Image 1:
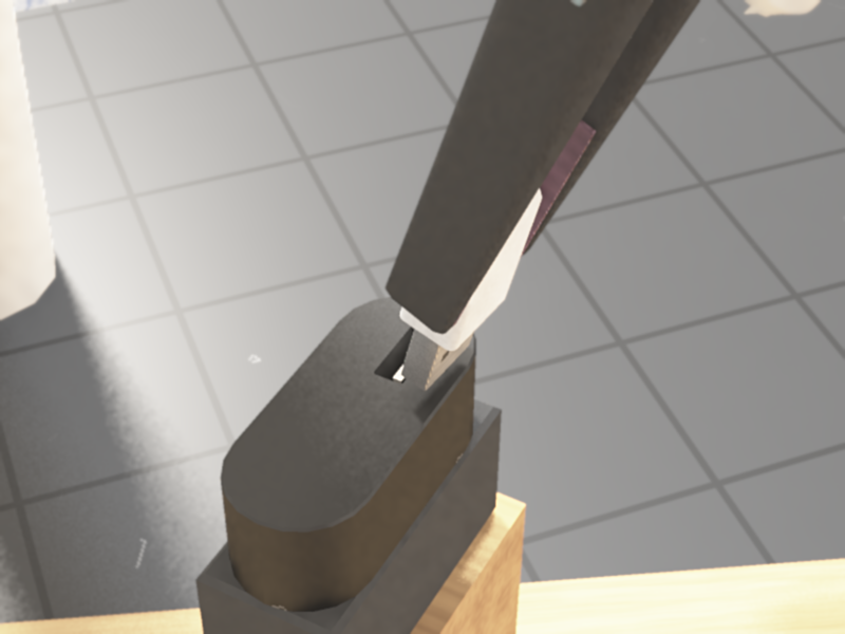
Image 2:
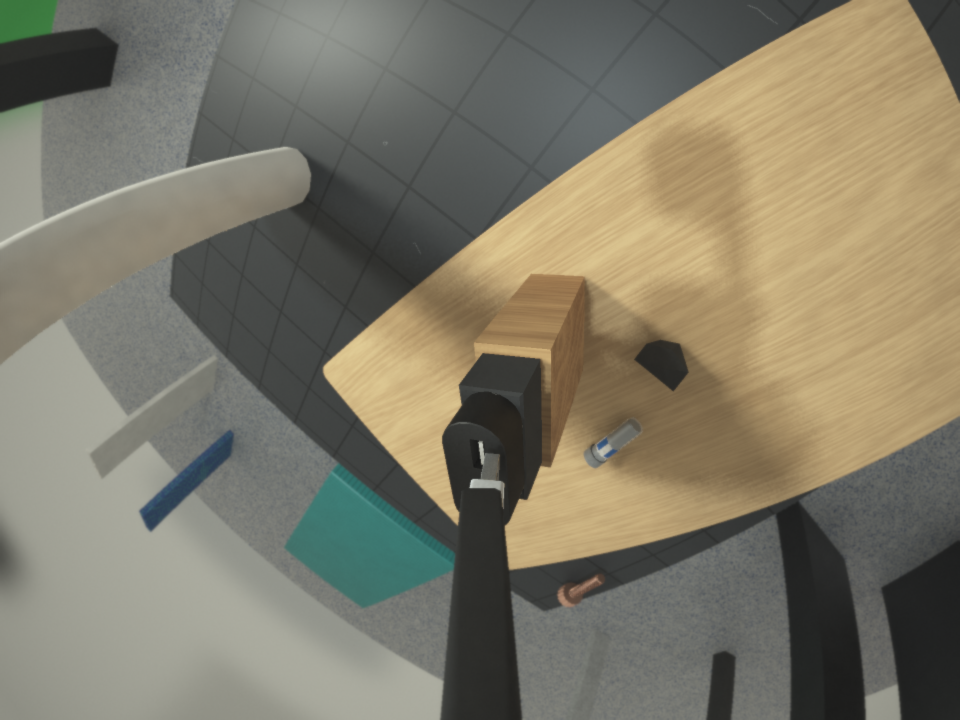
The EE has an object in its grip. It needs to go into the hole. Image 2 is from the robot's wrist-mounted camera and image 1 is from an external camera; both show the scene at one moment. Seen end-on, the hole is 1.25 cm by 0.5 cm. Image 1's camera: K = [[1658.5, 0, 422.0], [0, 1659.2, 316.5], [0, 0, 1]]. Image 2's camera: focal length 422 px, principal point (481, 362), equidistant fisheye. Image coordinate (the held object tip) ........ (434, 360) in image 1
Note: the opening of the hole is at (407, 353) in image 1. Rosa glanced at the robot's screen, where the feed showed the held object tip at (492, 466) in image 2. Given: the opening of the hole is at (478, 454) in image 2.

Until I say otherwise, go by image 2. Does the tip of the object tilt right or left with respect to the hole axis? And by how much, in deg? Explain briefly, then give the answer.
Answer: Tip at (492, 466)
10 mm back along its center line: (488, 490)
If it were straight, that would be at (480, 489)
The difference has a component of 7.4 px right
At about 3.36 px/mm, that's 7.4 / 3.36 = 2.2 mm
Its tail end leans asin(2.2 / 10) = 13° that way, so its tip points left
So: 13 deg left

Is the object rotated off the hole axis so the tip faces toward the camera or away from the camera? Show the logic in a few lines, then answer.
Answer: Tip at (492, 466)
10 mm back along its center line: (488, 490)
If it were straight, that would be at (480, 489)
The difference has a component of 1.6 px toward the camera
At about 2.08 px/mm, that's 1.6 / 2.08 = 0.8 mm
Its tail end leans asin(0.8 / 10) = 5° that way, so its tip points away from the camera
So: away

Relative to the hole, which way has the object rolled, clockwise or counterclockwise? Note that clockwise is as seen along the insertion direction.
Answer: clockwise

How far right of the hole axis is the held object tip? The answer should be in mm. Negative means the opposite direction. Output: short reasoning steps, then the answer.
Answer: Tip at (492, 466), hole at (478, 454)
Gap along the axis ≈ 2.5 mm
Pushed straight in, it lands at (494, 461)
Its miss has a component of 17.6 px right
Scale that way ≈ 3.14 px/mm
Offset = 17.6 / 3.14 = 5.6 mm
So: 5.6
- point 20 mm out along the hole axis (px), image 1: (407, 250)
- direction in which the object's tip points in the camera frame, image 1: [-0.20, 0.63, 0.75]
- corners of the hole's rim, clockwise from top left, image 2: (469, 438), (483, 441), (487, 470), (473, 467)
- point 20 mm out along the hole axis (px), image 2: (453, 499)
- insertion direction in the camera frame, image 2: [0.35, -0.48, 0.80]
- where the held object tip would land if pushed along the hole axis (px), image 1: (434, 372)
